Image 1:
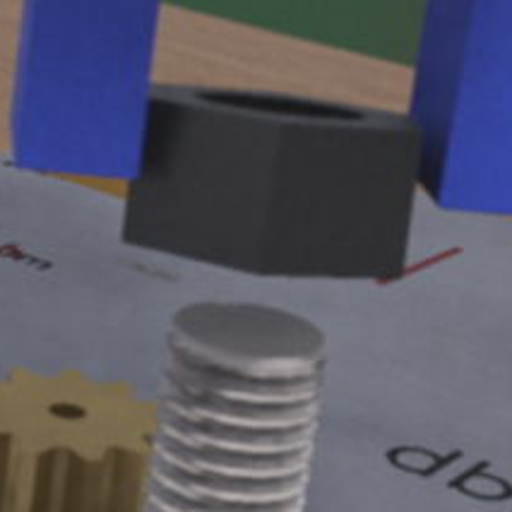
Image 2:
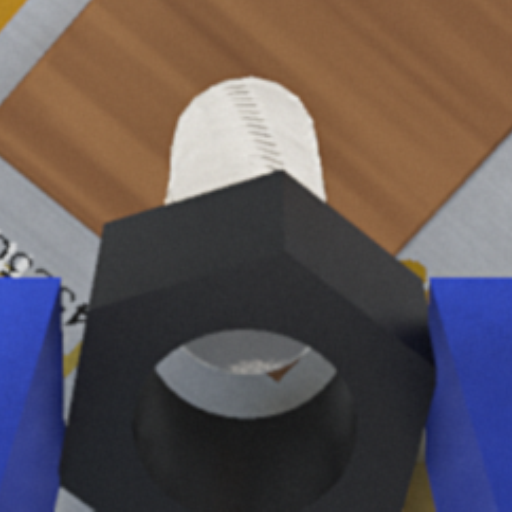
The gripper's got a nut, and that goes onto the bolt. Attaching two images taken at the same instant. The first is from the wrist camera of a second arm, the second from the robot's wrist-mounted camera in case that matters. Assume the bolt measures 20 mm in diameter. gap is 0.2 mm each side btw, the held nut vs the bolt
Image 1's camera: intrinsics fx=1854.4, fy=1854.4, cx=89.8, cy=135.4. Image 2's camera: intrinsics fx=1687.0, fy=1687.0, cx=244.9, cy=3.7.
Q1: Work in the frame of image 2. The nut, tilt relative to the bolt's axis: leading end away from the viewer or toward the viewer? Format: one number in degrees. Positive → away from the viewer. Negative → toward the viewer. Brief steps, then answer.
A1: If it were straight, the nut would be seen about 23° from end-on
It's seen about 31° from end-on
Its tail end leans 31 - 23 = 8° away from the viewer, so its leading end points toward the viewer
Answer: -8
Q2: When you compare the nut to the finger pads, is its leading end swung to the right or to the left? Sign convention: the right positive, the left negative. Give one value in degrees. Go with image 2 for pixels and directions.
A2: 0
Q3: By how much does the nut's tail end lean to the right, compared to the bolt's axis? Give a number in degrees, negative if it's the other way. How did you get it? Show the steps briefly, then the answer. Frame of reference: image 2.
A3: Leading end at (246, 330)
10 mm back along its center line: (245, 385)
If it were straight, that would be at (246, 372)
The difference has a component of 0.9 px to the left
At about 10.56 px/mm, that's 0.9 / 10.56 = 0.1 mm
Its tail end leans asin(0.1 / 10) = 1° that way, so its leading end points to the right
Answer: -1
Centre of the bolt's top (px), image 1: (249, 328)
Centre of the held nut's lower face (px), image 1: (261, 247)
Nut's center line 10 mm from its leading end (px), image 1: (272, 164)
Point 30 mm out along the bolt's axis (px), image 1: (286, 86)
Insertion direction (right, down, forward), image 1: [-0.12, 0.96, 0.26]
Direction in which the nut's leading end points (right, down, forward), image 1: [-0.12, 0.99, 0.12]
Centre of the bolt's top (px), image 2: (245, 292)
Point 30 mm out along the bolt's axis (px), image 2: (245, 418)
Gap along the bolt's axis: 10.3 mm
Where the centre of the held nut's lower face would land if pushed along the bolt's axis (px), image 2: (246, 292)
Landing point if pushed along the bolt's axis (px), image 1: (249, 328)
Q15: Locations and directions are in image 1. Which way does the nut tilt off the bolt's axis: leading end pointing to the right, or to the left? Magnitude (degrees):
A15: Right, 1°
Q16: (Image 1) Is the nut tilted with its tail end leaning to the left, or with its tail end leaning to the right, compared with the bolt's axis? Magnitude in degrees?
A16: Left, 1°
